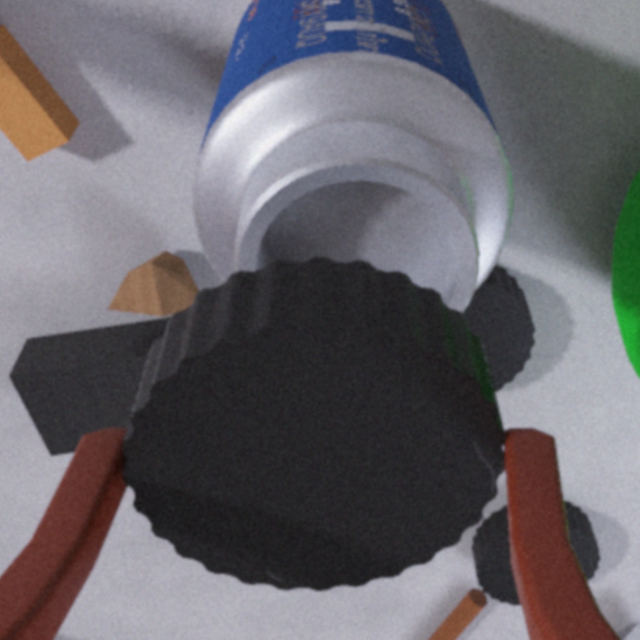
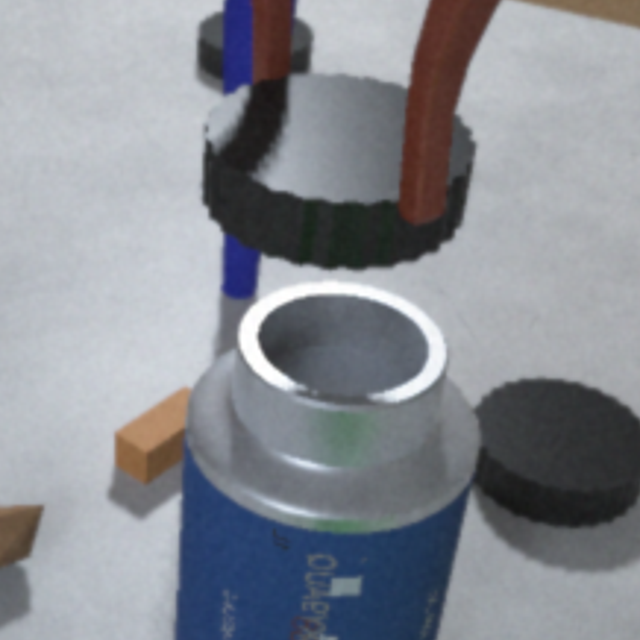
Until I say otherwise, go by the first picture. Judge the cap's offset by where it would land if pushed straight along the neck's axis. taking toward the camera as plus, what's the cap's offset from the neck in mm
-2.8 mm

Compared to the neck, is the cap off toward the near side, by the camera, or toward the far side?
Toward the far side, 2.8 mm.

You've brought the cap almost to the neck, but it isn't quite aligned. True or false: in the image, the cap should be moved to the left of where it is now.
False

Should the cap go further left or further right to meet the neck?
right
